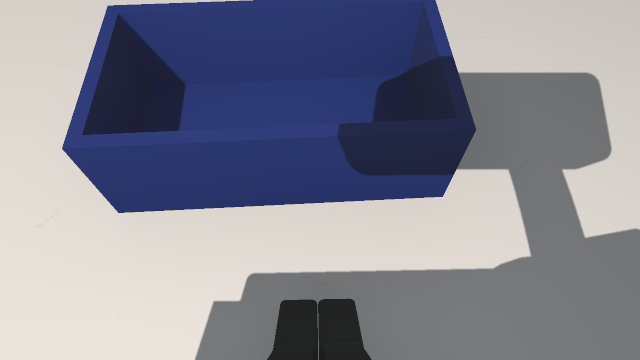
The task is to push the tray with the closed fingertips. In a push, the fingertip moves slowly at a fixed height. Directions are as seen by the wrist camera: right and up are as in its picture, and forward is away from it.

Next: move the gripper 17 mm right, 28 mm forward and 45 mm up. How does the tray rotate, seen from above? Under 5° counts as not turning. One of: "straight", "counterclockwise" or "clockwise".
counterclockwise

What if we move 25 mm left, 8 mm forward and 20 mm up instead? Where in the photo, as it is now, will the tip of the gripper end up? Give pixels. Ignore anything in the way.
(231, 235)

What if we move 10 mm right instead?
(353, 316)

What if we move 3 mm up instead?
(317, 304)
